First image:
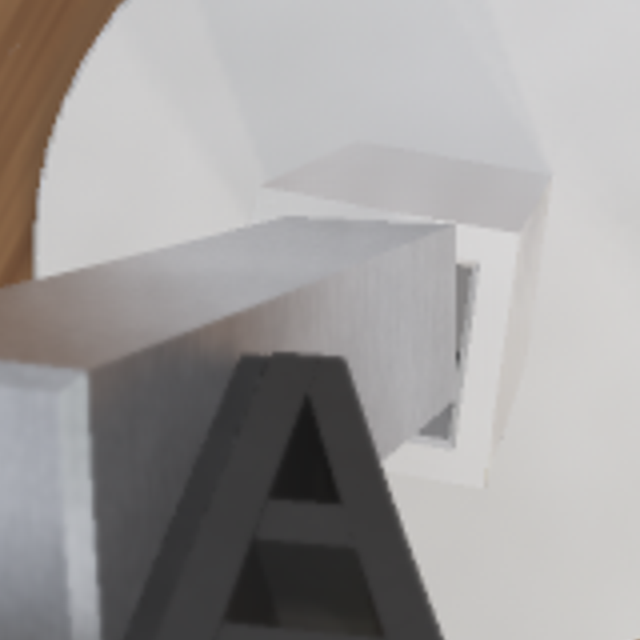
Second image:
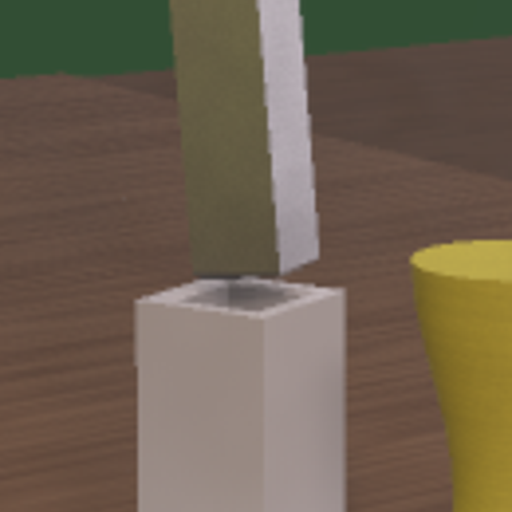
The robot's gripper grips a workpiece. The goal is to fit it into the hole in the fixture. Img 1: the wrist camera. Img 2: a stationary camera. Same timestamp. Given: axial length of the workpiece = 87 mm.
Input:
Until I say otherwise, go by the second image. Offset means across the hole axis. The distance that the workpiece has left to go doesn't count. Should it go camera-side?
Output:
Yes.
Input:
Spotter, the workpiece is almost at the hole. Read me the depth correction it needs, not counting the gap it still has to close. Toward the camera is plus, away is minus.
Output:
+3 mm
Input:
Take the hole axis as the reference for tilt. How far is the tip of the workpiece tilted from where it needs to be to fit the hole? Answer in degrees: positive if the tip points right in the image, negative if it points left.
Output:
+5°
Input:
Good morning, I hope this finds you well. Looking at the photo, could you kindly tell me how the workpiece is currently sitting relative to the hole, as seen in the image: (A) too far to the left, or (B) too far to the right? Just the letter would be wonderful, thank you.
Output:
B
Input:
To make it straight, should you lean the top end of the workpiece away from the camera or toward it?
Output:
toward
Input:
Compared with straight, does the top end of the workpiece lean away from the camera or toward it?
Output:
away
